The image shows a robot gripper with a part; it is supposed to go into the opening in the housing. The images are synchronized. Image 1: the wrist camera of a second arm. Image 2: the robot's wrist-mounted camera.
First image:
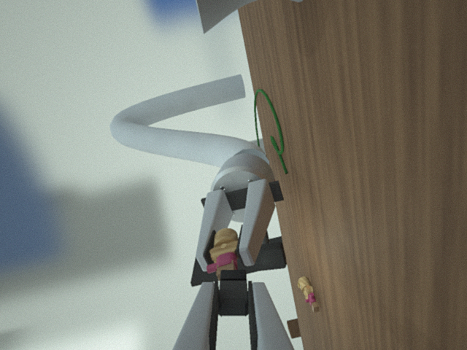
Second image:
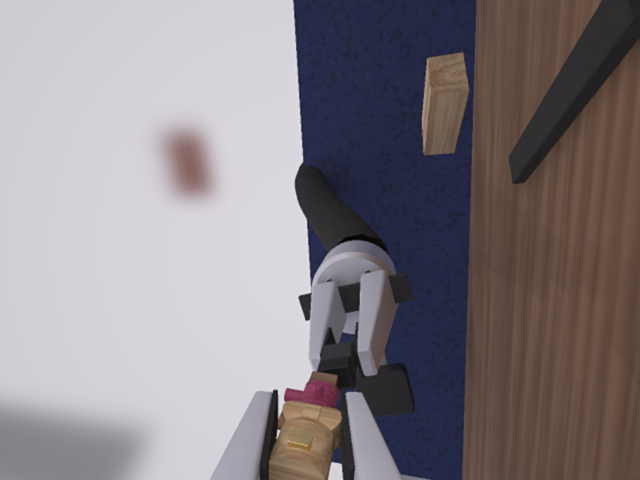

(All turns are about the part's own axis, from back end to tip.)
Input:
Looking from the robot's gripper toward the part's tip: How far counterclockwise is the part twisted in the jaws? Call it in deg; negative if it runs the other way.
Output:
0
